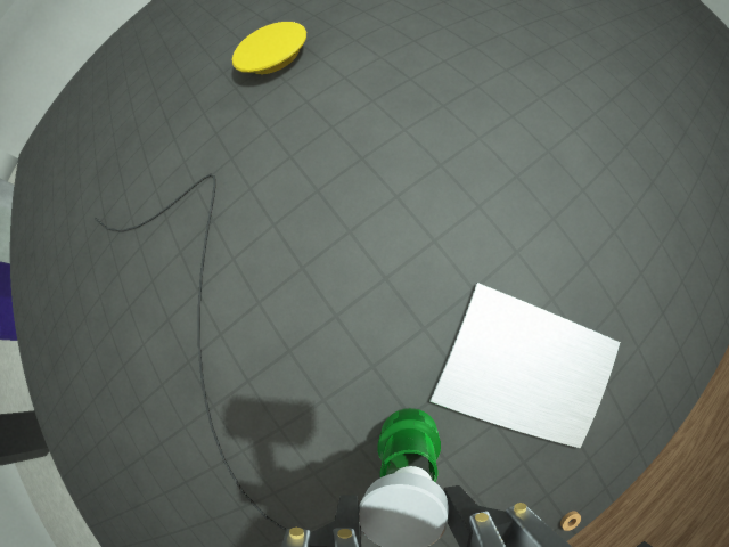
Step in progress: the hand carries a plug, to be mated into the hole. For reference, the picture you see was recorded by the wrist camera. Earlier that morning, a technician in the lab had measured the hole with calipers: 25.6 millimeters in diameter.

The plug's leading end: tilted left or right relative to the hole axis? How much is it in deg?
Right, 6°

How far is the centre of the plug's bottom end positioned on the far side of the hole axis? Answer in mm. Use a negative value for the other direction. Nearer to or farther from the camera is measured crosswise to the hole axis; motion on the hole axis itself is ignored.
0.0

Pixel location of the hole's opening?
(408, 475)

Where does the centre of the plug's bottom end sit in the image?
(411, 483)

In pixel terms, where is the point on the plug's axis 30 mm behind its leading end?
(402, 519)

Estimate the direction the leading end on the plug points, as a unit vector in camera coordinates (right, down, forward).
[0.25, 0.16, 0.96]

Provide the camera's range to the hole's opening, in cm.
16.2 cm

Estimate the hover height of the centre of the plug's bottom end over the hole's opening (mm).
8.9 mm

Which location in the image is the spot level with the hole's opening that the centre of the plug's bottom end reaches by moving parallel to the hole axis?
(411, 475)

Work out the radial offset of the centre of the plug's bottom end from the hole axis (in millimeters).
1.1 mm
